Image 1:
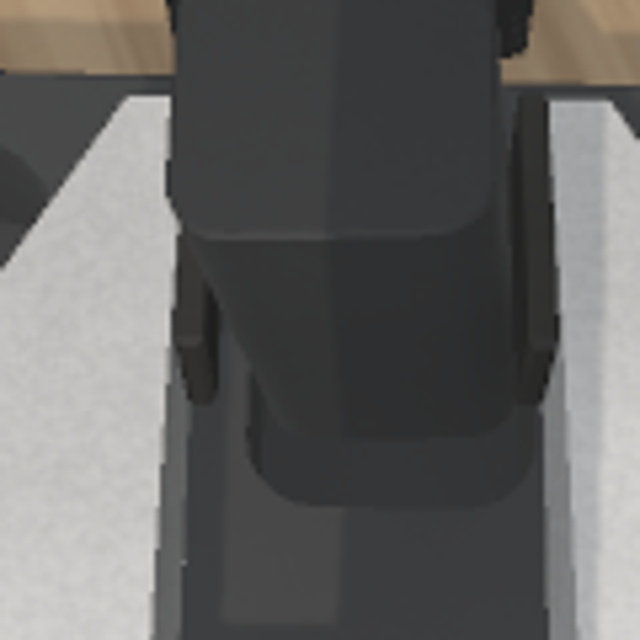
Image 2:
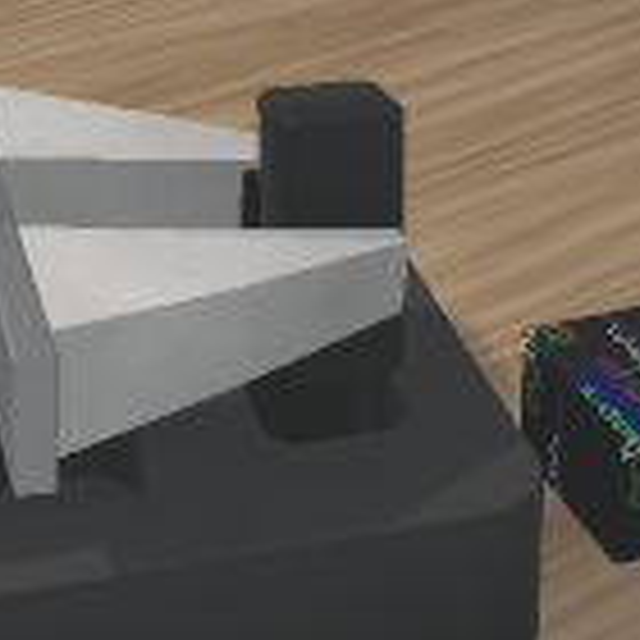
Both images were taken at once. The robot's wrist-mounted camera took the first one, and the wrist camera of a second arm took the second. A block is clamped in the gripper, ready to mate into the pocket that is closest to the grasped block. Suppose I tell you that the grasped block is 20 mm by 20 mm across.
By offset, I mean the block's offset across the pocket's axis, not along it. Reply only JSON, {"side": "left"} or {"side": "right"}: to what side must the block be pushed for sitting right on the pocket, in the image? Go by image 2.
{"side": "left"}
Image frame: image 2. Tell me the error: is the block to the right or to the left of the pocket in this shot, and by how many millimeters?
To the right, 1 millimeter
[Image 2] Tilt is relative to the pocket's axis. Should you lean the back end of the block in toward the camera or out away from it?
toward
